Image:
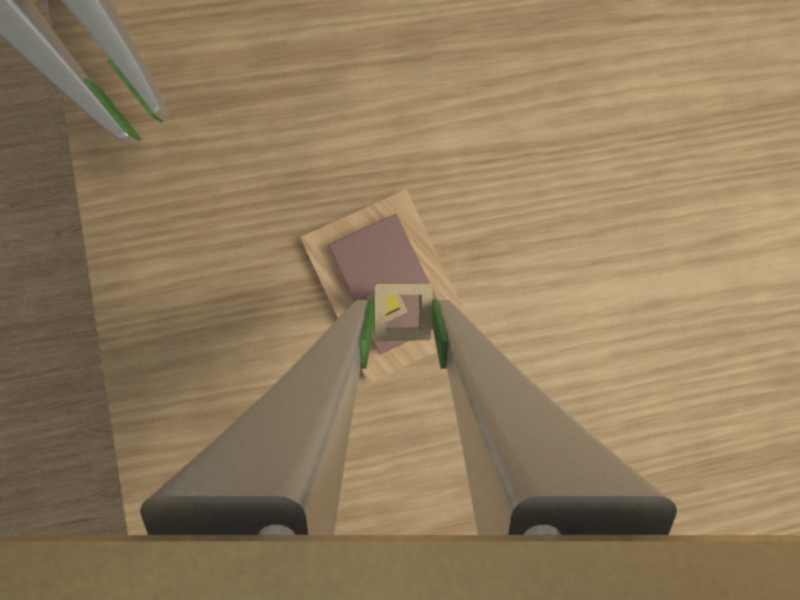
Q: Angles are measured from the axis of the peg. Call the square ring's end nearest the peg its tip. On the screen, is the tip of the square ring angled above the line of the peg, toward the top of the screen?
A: Yes

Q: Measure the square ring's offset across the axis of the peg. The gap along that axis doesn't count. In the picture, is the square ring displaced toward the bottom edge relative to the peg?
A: Yes

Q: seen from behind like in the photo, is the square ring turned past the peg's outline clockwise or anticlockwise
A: clockwise

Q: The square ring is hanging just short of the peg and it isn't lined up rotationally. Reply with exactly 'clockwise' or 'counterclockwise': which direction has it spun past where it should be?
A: clockwise

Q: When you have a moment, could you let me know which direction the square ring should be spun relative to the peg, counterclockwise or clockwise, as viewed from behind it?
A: Counterclockwise

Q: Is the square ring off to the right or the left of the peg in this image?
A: The right

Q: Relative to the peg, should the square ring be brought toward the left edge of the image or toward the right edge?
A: It should be brought toward the left edge.
